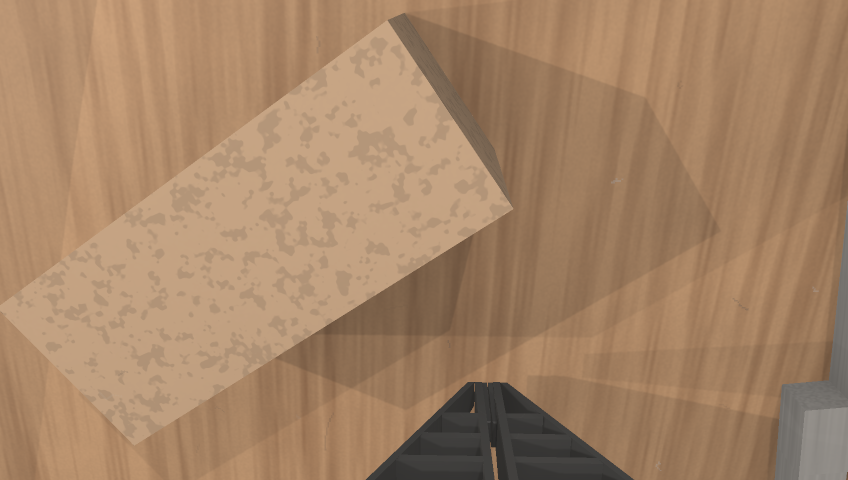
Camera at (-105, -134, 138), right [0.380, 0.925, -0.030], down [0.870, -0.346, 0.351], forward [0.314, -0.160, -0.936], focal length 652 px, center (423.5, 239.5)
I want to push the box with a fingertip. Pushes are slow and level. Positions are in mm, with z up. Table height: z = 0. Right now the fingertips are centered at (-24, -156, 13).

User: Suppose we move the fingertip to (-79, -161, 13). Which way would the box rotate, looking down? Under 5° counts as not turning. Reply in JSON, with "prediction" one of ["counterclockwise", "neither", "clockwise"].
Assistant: {"prediction": "counterclockwise"}
